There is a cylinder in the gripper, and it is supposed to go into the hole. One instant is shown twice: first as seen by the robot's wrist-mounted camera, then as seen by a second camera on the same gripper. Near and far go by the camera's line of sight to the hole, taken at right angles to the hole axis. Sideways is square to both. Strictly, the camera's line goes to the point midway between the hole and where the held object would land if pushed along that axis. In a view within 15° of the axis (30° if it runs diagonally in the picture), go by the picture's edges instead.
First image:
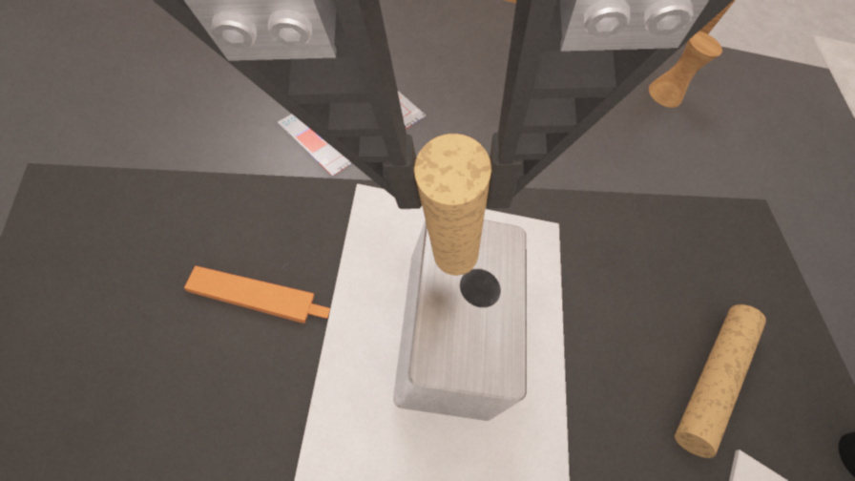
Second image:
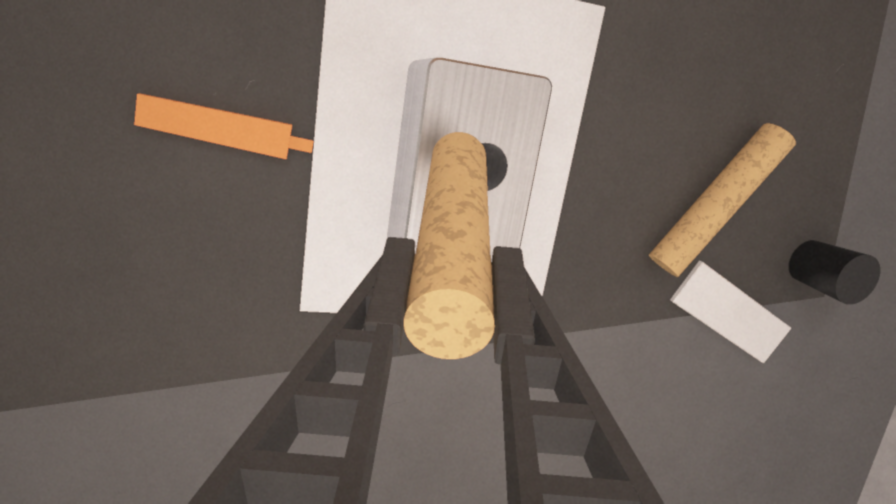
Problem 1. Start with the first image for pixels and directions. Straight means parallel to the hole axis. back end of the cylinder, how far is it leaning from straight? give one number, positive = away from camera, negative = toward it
-20°
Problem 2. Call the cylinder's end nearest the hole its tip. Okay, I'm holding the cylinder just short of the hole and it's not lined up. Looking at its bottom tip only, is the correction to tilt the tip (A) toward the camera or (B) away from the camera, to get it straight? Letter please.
A
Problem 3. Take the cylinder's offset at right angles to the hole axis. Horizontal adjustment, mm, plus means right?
18 mm
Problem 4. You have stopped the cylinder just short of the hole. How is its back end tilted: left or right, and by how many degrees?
Left, 5°
